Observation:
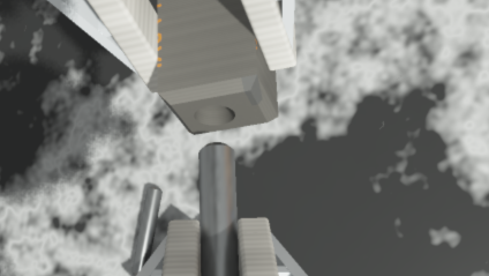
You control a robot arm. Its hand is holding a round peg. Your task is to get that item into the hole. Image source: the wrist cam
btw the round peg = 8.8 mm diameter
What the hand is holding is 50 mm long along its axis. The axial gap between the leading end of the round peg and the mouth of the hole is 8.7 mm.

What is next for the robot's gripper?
It's lined up and straight, so slide it straight in.
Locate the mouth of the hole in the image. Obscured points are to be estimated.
(214, 115)
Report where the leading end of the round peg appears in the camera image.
(216, 147)
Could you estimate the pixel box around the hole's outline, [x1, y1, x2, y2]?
[194, 105, 235, 125]
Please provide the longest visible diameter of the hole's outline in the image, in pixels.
41 px
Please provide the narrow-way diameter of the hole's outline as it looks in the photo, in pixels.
20 px
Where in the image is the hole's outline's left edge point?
(194, 116)
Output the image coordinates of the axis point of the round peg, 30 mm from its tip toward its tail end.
(219, 266)
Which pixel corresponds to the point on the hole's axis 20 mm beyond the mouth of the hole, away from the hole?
(216, 190)
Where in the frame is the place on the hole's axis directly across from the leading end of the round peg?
(215, 147)
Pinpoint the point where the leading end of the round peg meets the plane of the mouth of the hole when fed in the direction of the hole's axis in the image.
(215, 115)
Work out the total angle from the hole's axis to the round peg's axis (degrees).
0 deg
